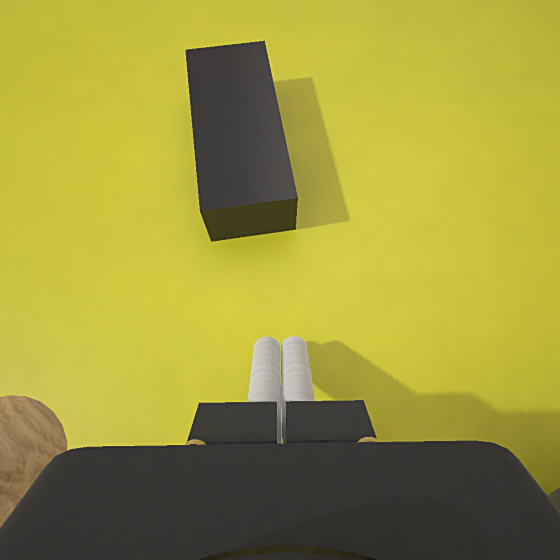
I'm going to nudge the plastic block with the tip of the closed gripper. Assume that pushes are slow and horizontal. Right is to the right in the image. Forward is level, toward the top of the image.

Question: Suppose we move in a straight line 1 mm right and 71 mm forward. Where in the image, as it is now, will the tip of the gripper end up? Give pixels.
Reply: [282, 185]

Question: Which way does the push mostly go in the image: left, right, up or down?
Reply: up

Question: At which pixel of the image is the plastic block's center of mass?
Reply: [239, 137]

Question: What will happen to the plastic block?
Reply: It slides, and turns counterclockwise by about 5° (seen from above).
